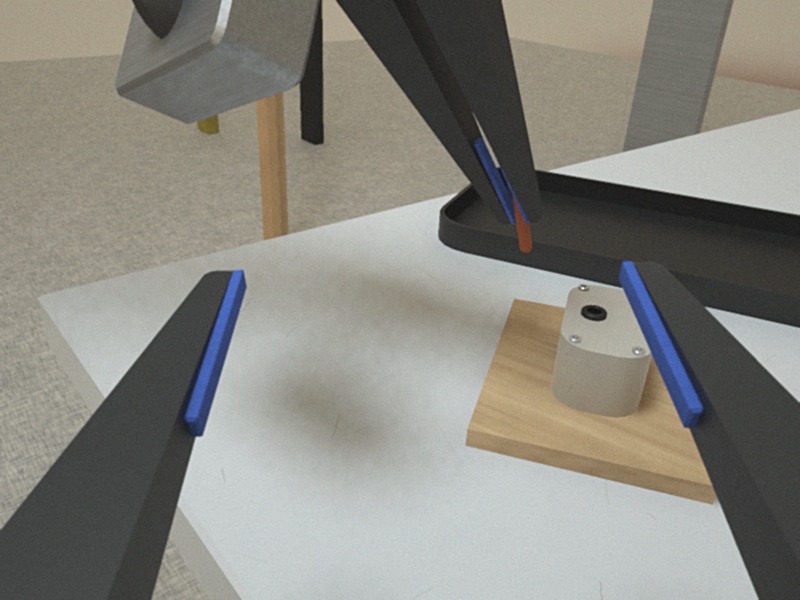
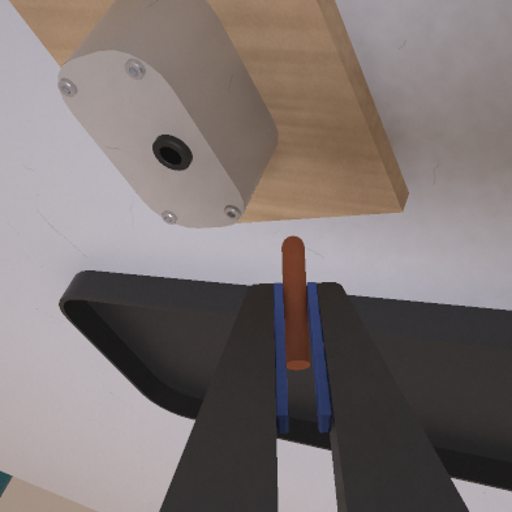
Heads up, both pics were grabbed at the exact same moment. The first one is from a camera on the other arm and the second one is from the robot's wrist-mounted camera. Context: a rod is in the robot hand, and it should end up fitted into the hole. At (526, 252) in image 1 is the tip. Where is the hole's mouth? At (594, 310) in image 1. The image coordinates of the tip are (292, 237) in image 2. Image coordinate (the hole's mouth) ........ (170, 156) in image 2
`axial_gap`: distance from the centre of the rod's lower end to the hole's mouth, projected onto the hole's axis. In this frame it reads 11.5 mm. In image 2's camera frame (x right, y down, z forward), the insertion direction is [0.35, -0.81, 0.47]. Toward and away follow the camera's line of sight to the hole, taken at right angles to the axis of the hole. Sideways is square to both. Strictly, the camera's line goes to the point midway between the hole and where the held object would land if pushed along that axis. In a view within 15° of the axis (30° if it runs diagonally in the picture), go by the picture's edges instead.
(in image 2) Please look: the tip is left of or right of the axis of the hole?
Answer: Right
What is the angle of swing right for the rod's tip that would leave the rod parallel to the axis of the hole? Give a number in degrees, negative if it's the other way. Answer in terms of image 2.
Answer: 21
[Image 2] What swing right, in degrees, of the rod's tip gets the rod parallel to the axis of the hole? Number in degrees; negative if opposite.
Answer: 21
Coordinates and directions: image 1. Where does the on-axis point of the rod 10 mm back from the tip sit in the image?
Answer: (523, 228)
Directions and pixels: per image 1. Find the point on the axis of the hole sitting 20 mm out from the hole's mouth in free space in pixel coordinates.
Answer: (604, 262)
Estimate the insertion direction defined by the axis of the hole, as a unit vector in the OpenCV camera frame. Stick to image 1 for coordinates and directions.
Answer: [-0.04, 0.88, 0.48]
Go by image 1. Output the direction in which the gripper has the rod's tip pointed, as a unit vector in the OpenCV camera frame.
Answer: [0.17, 0.97, 0.19]
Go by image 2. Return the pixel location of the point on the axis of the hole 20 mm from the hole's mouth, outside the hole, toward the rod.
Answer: (132, 218)
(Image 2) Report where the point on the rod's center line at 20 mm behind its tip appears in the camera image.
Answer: (295, 319)
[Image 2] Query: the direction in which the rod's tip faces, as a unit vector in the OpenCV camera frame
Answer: [-0.01, -0.89, 0.46]
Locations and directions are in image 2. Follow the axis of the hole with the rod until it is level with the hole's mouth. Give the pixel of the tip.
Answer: (308, 200)
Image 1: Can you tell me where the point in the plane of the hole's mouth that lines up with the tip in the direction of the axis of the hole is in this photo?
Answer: (523, 277)
